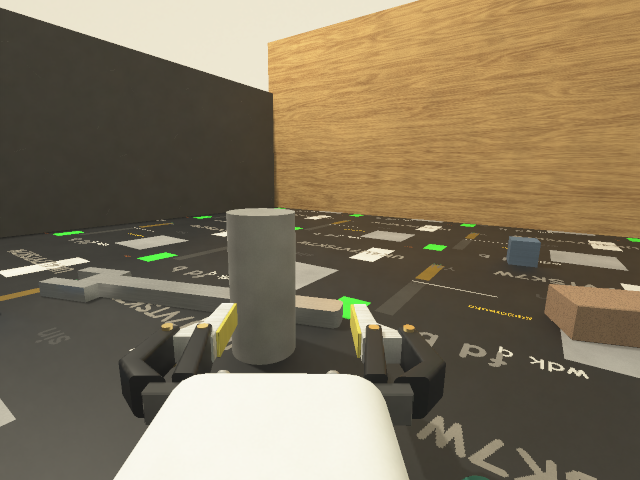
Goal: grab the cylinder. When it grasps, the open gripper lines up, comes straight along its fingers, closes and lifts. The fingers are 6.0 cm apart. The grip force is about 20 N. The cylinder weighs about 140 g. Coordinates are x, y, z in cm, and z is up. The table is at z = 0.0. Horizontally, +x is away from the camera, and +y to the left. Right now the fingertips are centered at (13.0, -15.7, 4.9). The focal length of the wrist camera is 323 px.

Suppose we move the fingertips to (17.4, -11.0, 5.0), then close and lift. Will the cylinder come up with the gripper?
No.

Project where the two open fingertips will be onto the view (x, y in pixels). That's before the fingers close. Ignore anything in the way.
(184, 282) and (275, 283)

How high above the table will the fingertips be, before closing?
5.0 cm

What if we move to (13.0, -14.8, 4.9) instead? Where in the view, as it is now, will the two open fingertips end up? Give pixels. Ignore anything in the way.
(221, 313) and (334, 314)

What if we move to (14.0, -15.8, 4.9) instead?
(243, 306) and (350, 307)

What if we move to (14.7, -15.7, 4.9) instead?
(244, 301) and (347, 302)

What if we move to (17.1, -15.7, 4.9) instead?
(252, 287) and (344, 288)
